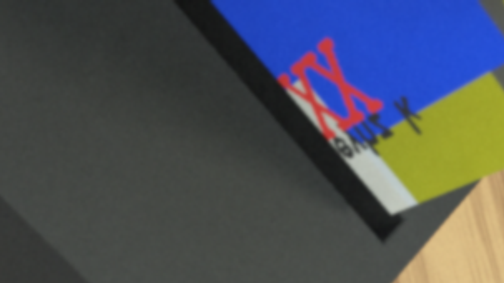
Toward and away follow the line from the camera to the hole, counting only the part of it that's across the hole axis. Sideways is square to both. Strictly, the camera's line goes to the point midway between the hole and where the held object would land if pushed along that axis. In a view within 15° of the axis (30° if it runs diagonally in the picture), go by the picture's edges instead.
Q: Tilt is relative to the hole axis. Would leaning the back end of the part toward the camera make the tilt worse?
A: Yes
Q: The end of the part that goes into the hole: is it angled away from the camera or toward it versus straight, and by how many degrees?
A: Away from the camera, 4°
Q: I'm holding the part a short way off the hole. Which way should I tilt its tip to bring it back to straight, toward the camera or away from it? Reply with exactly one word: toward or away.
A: toward
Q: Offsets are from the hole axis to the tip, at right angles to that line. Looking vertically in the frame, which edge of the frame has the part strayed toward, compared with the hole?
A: The top edge
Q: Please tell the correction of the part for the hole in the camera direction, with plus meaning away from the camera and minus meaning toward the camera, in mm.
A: +2 mm
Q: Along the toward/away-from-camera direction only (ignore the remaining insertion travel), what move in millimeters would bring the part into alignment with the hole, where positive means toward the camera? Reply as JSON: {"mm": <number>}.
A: {"mm": -2}
